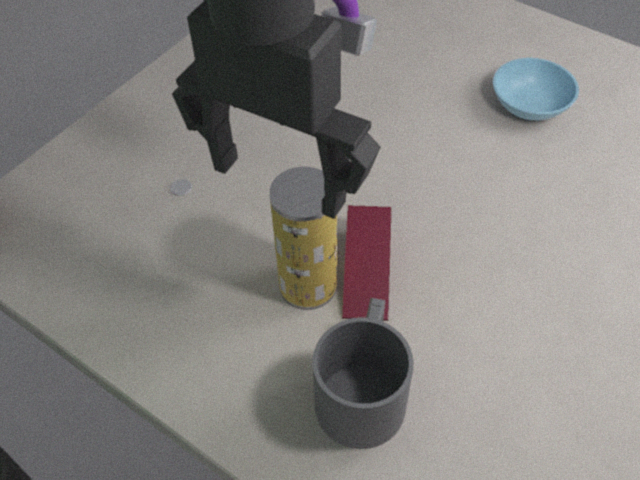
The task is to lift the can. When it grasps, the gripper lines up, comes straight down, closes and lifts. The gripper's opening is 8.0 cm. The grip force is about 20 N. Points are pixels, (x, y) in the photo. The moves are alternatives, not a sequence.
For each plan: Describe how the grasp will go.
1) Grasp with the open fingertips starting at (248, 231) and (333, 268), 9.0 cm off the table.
It slips out as the fingers close.
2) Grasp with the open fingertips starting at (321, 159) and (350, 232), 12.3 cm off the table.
It slips out as the fingers close.
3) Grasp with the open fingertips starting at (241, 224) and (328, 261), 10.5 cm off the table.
A finger catches its edge, and pushes it aside.
